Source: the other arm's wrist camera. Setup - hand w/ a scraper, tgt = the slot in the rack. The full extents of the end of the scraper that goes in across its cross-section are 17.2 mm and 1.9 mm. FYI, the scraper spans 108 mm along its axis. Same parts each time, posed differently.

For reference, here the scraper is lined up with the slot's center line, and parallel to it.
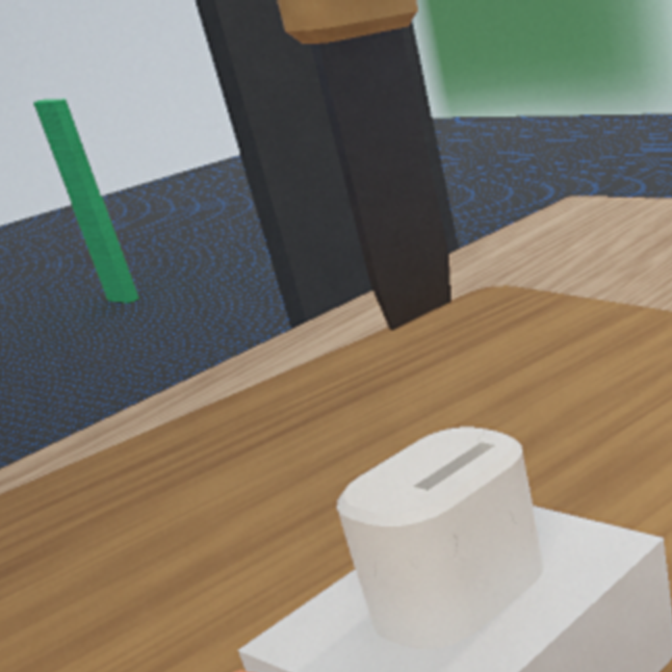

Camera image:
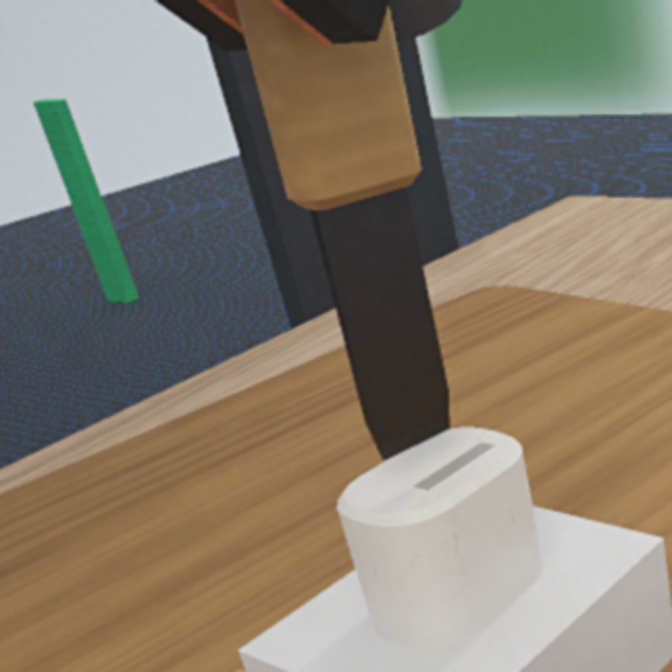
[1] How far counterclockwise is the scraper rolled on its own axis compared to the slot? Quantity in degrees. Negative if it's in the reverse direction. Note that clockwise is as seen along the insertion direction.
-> -10

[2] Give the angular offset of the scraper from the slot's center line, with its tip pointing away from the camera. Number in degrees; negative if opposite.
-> 1

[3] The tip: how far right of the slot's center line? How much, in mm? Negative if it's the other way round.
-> -6.0

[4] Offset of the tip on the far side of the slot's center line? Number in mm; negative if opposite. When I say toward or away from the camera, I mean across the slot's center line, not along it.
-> -1.7
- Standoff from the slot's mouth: 6.7 mm

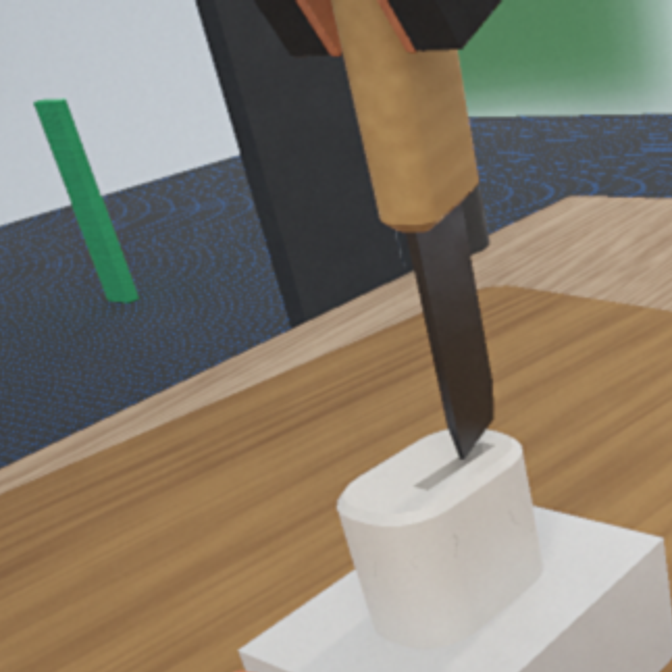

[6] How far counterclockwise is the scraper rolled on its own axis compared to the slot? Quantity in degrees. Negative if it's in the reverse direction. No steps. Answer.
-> 17

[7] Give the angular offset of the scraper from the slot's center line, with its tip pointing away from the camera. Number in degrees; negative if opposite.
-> 7

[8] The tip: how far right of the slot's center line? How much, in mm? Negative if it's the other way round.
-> 5.1

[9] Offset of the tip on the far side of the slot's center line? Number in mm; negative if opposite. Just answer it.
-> 4.4
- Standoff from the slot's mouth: 2.5 mm

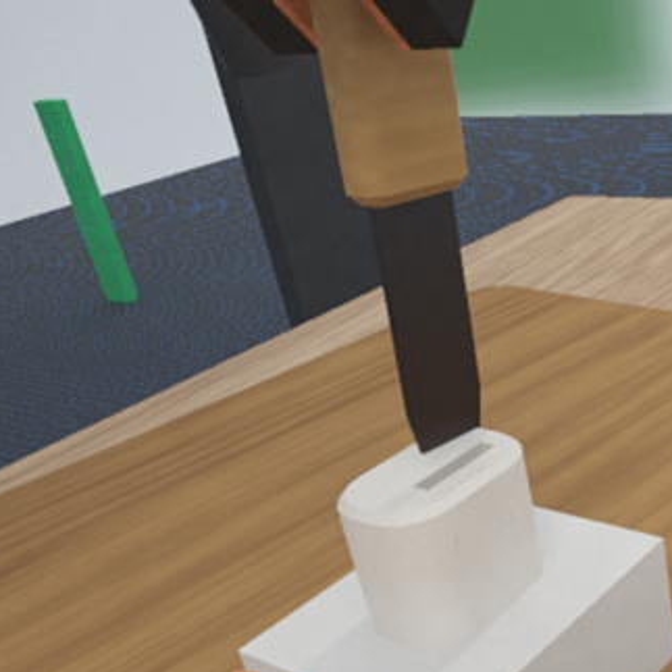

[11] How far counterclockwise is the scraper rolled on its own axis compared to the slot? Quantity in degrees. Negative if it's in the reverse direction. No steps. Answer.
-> -3

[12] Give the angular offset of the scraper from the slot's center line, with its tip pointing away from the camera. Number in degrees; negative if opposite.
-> -1

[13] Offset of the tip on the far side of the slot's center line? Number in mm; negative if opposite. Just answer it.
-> 2.9
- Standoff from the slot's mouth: 4.0 mm

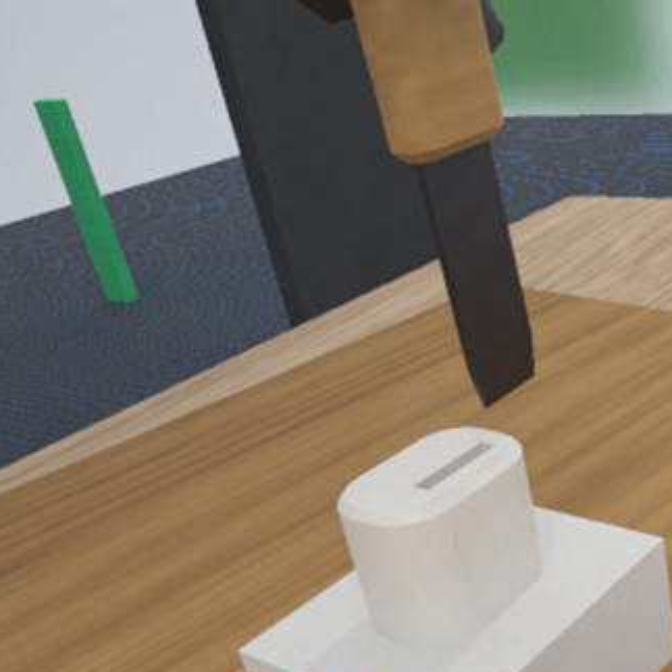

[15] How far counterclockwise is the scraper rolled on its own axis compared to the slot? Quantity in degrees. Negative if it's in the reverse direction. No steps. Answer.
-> 1

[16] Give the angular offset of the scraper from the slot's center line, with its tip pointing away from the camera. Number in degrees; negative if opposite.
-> 0

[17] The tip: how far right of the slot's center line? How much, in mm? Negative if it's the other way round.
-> 12.9

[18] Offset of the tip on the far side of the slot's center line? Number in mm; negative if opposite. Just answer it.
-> 5.9
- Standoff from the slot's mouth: 10.3 mm

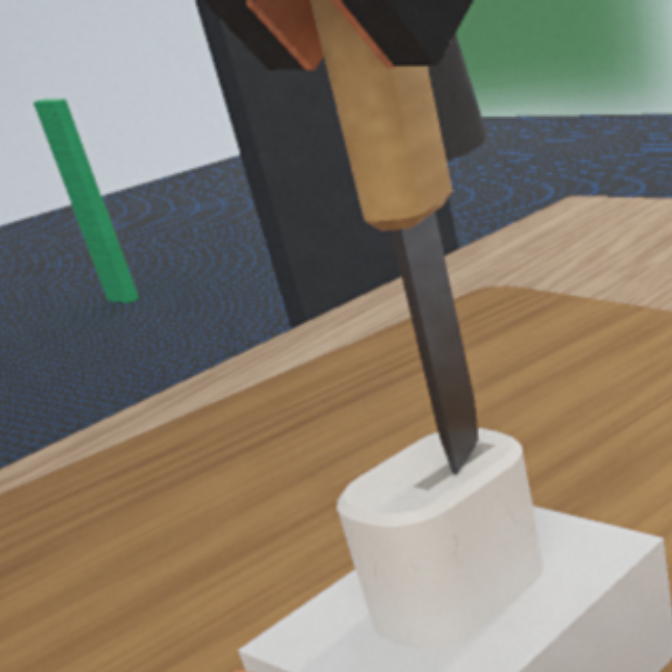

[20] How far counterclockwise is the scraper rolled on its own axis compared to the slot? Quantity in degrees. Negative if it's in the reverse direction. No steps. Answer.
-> 26

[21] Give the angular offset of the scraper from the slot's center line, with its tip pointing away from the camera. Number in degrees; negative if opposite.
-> -2

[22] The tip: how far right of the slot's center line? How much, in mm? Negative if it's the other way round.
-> 2.3

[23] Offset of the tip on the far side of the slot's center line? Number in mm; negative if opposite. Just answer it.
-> 0.2
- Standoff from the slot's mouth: 1.1 mm
